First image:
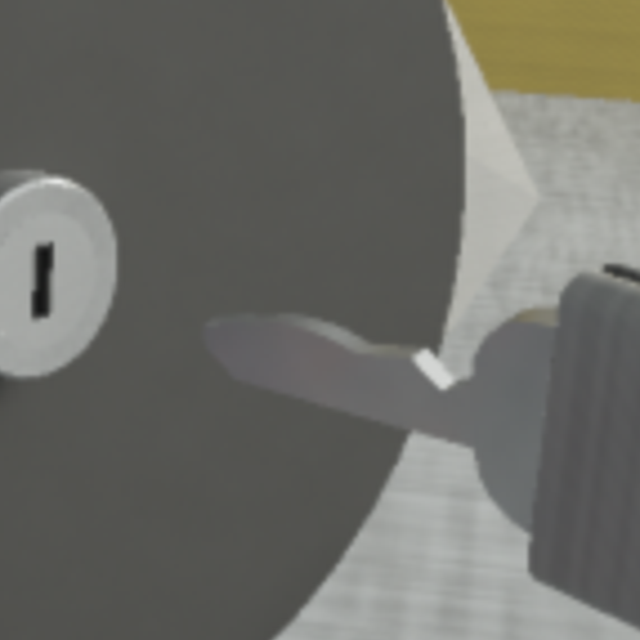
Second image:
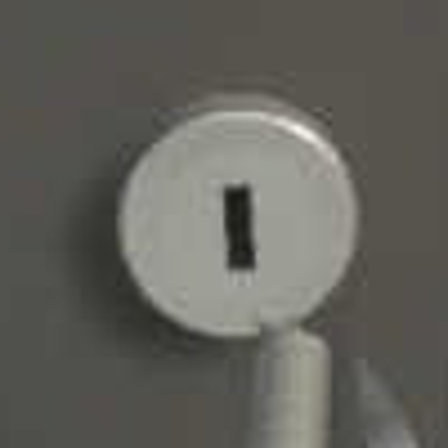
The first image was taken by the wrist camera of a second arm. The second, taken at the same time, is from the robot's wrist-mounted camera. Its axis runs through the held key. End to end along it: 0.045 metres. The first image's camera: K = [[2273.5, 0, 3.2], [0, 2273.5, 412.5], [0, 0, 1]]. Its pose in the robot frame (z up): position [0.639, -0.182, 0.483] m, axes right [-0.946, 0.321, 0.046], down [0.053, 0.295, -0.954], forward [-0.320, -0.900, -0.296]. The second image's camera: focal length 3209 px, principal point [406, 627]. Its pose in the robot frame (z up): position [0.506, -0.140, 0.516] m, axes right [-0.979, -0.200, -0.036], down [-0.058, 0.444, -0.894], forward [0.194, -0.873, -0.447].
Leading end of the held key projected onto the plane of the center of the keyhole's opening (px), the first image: [43, 274]
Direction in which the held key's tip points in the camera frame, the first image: [-0.71, -0.24, 0.66]
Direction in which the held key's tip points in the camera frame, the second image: [-0.26, -0.42, 0.87]
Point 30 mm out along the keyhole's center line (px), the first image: [276, 362]
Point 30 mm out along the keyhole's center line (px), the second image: [277, 370]
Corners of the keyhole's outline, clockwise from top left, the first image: [34, 244], [53, 241], [49, 317], [30, 320]
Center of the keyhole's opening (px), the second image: [239, 228]
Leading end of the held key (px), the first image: [211, 331]
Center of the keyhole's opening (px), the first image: [42, 281]
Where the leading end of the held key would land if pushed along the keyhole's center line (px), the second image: [240, 220]
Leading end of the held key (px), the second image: [268, 321]
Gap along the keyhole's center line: 22.0 mm

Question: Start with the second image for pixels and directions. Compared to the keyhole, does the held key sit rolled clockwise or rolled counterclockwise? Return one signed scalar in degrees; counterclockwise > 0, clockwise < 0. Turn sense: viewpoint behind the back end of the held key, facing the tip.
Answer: 15

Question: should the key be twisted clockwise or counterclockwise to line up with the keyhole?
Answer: clockwise
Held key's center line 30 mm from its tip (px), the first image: [523, 418]

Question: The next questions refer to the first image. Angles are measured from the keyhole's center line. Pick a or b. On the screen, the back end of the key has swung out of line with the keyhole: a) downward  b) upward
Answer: b

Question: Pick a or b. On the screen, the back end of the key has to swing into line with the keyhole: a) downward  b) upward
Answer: a
